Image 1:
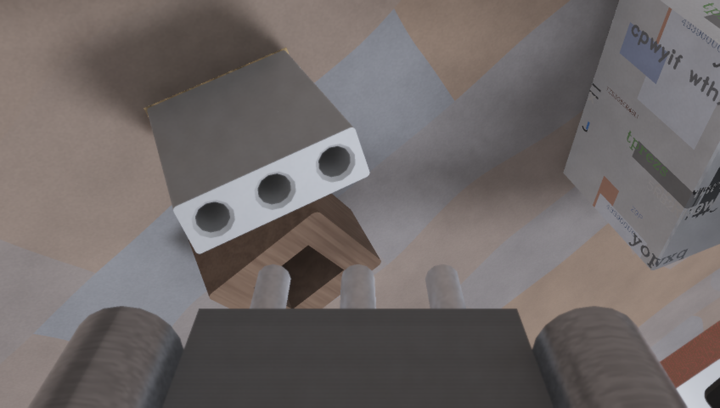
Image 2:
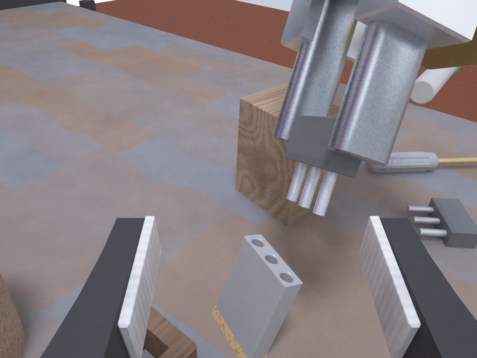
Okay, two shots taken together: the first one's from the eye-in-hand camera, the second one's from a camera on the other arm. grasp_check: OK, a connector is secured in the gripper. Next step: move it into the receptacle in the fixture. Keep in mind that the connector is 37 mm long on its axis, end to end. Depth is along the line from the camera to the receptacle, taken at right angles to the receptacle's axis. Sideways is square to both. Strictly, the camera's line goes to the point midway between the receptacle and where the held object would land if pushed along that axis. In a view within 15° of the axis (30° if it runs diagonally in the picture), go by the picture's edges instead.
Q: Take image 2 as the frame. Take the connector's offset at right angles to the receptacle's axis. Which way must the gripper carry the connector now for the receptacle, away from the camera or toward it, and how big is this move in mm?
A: Away from the camera, 2.7 mm.
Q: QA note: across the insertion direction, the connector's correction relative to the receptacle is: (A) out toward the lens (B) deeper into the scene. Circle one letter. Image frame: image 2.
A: B
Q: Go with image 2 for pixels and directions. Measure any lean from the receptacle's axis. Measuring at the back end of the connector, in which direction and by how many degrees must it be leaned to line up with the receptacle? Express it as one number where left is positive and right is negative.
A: -7°
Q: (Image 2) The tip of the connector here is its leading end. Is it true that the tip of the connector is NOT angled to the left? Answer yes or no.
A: yes
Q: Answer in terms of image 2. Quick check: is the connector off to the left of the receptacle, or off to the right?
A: It's off to the right.
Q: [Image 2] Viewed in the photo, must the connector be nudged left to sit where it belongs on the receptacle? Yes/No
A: Yes
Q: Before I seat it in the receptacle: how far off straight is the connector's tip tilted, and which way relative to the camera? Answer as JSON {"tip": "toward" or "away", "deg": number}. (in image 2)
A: {"tip": "toward", "deg": 19}
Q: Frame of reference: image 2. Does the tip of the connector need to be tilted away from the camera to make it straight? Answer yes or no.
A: yes
